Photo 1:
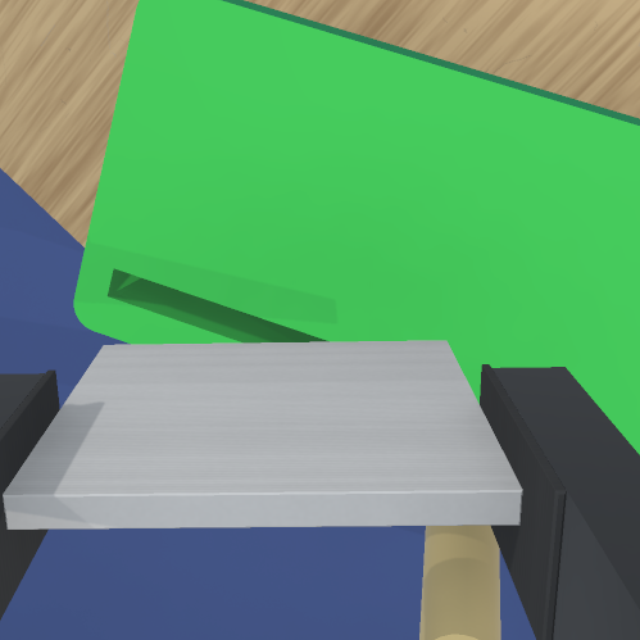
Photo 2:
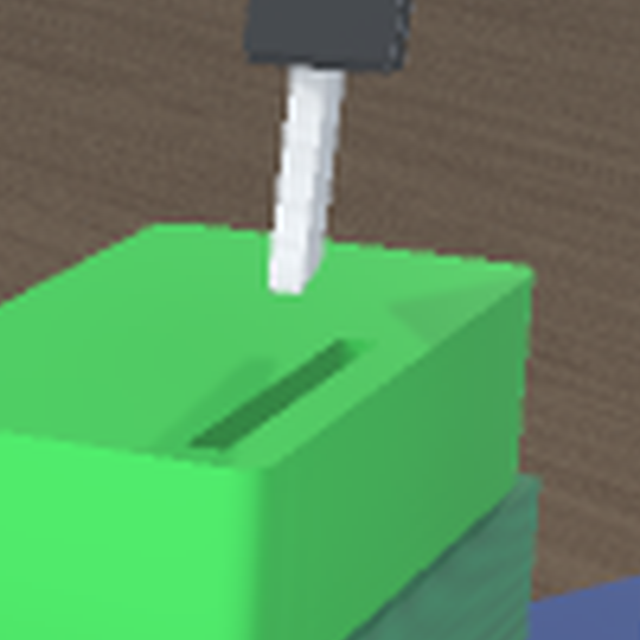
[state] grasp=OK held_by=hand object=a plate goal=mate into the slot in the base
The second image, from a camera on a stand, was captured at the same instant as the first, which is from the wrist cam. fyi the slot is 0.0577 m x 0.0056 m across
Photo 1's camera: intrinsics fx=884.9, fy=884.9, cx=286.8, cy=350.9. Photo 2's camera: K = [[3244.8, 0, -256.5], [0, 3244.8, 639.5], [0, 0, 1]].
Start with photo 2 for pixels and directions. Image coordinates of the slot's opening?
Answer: (286,391)
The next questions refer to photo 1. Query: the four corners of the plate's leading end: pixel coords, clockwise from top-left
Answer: (104,344), (446,339), (445,364), (106,368)
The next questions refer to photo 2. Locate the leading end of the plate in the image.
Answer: (295,276)
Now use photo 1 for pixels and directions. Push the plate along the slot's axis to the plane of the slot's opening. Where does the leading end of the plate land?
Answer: (291,333)
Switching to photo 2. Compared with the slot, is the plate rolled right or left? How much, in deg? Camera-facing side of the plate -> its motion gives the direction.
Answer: 17° right
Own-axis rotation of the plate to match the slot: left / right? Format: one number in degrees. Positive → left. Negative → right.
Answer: 17
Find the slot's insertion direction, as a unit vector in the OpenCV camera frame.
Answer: [0.00, 0.93, 0.36]
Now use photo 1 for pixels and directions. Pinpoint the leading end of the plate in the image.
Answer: (274,354)
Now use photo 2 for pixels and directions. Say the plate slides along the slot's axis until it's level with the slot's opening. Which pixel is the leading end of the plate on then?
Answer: (289,377)
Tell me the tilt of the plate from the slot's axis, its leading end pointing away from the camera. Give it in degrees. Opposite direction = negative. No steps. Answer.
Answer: -10
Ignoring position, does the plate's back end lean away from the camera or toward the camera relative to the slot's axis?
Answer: away
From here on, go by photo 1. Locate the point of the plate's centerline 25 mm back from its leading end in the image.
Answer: (269,412)
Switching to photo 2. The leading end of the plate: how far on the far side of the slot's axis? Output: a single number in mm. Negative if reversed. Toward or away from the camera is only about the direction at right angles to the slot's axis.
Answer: 6.5
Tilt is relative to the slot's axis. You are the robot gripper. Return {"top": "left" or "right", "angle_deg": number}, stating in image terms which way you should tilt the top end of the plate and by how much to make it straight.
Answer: {"top": "left", "angle_deg": 3}
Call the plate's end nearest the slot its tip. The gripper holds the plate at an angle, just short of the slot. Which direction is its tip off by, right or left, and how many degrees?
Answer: Left, 3 degrees
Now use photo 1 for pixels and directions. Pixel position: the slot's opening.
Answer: (256,332)
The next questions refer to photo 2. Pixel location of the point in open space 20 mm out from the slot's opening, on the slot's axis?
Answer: (295,246)
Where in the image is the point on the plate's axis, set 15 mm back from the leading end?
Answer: (308,164)
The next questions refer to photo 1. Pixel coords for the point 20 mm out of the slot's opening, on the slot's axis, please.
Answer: (227,363)
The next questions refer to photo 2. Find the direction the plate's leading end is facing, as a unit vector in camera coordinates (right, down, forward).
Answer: [-0.08, 0.98, 0.20]
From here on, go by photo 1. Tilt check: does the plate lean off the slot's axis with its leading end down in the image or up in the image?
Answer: up
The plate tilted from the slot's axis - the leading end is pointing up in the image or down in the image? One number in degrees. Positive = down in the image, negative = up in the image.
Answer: -3
